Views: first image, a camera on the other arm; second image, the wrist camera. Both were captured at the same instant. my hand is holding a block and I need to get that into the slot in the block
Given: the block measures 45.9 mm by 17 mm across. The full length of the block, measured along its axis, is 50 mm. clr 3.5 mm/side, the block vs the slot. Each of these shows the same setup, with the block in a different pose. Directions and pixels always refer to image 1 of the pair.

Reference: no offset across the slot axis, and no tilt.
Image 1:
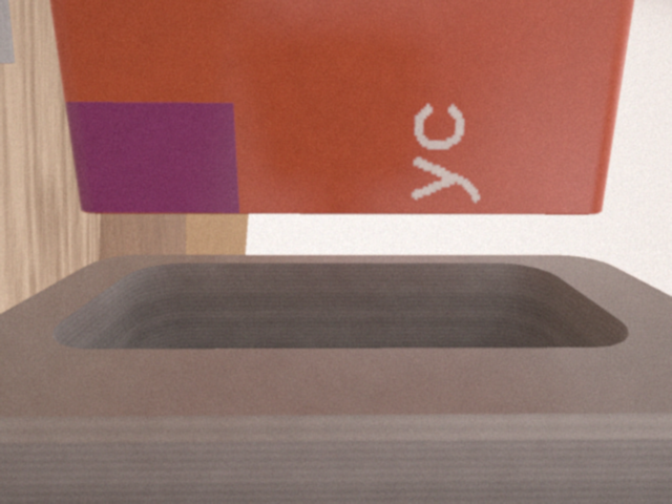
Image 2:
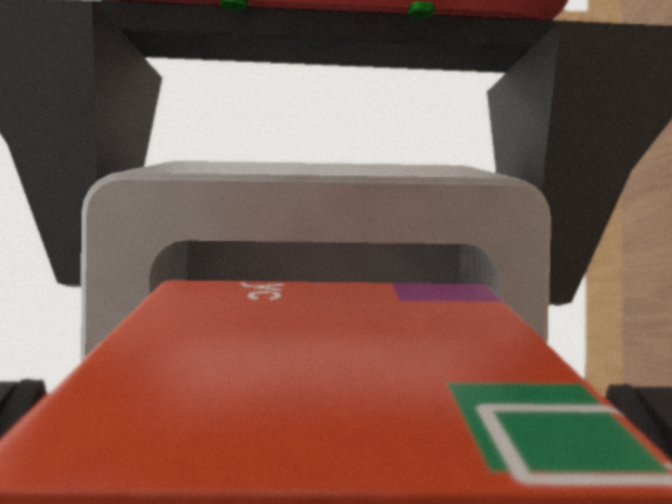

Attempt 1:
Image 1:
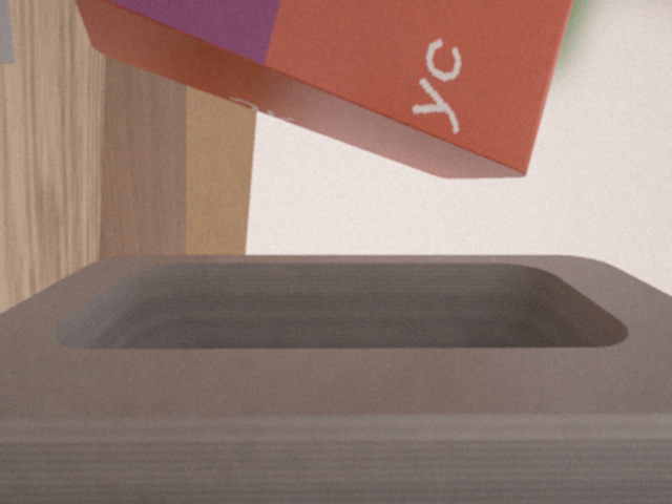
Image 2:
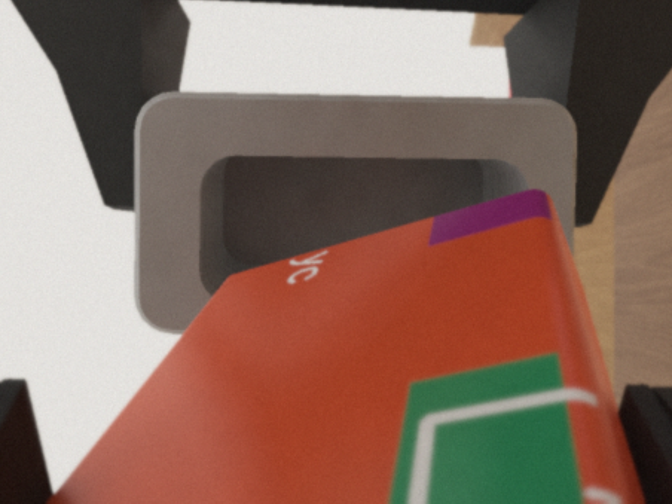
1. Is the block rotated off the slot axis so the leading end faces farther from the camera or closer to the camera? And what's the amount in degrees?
Closer, 14 deg
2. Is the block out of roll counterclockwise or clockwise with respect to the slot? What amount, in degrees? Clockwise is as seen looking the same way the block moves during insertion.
Counterclockwise, 22 deg
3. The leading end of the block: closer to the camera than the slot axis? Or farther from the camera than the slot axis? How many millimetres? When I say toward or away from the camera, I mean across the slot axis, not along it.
Farther, 4.5 mm
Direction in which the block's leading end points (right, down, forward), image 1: [-0.25, 0.97, 0.01]
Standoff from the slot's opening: 18.6 mm

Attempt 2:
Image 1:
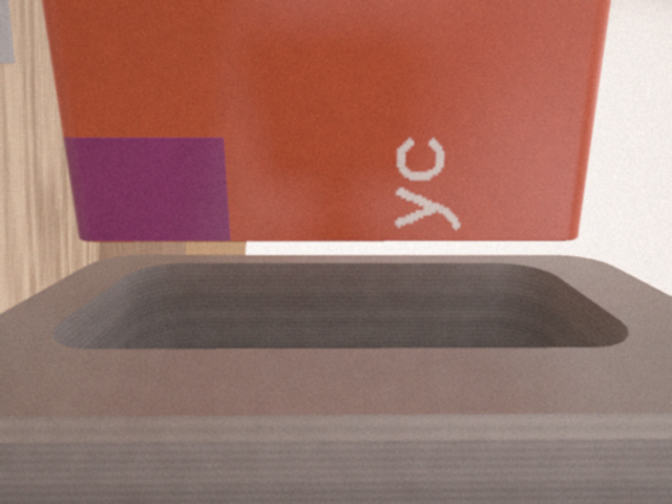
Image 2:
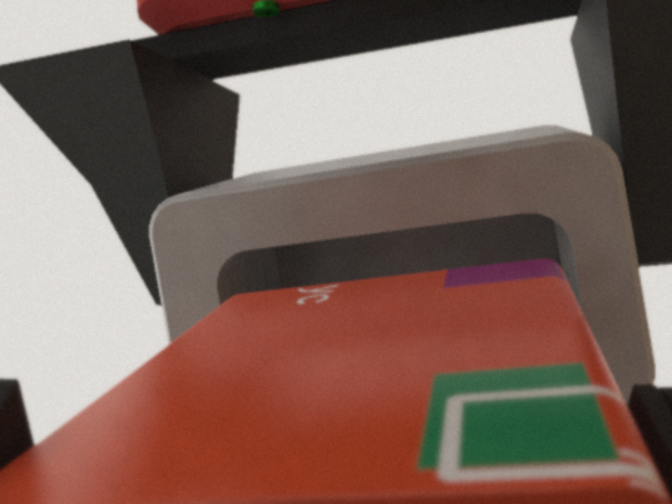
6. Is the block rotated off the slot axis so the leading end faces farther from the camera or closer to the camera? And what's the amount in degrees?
0 deg
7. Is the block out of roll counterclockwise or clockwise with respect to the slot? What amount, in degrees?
0 deg
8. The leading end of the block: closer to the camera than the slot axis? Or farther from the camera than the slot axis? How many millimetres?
Farther, 1.1 mm
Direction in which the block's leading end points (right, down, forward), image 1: [0.00, 0.97, 0.26]
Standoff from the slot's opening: 7.9 mm

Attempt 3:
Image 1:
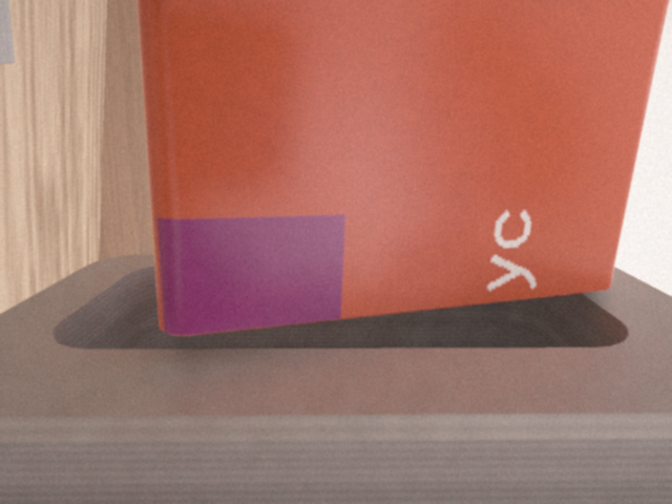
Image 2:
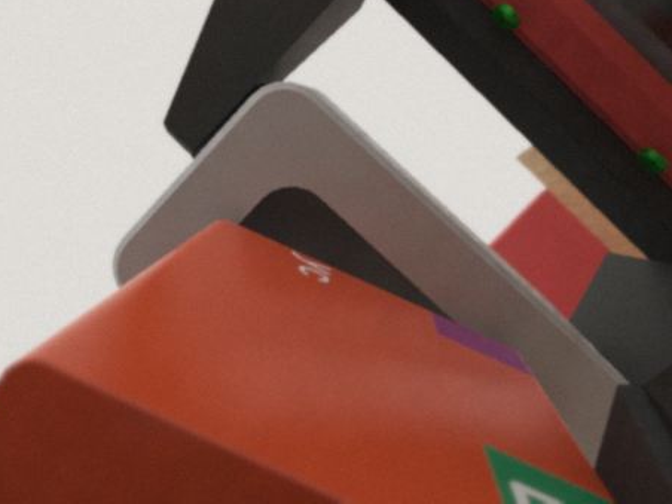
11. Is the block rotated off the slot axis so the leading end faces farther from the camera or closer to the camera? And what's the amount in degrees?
0 deg
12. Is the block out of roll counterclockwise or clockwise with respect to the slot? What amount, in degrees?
Counterclockwise, 19 deg
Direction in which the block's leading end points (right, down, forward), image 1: [-0.04, 0.96, 0.26]
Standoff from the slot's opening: 1.9 mm

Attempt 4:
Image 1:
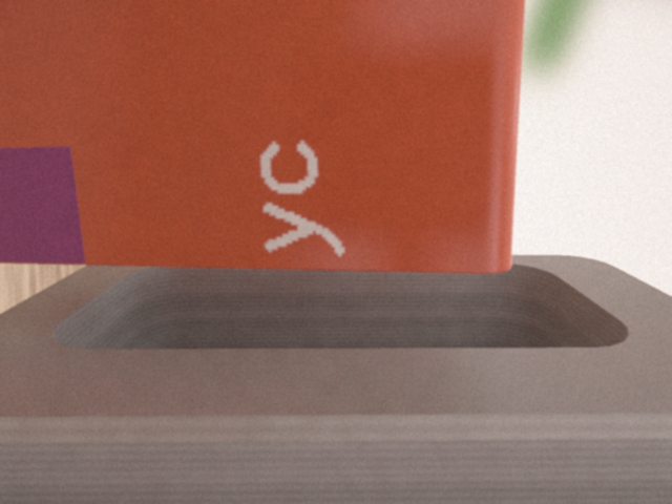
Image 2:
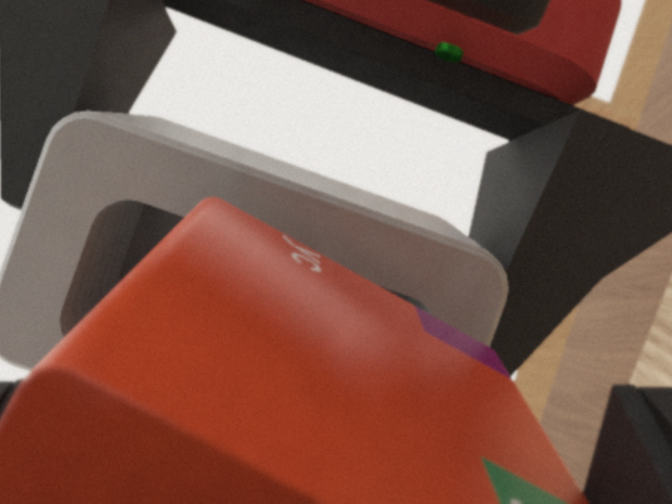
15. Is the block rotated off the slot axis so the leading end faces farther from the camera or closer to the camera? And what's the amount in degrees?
Closer, 4 deg
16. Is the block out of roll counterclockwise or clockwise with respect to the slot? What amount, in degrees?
Clockwise, 10 deg
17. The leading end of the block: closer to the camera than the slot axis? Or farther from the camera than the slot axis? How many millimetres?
Closer, 4.7 mm
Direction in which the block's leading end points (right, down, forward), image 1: [0.02, 0.98, 0.19]
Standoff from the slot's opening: 7.1 mm
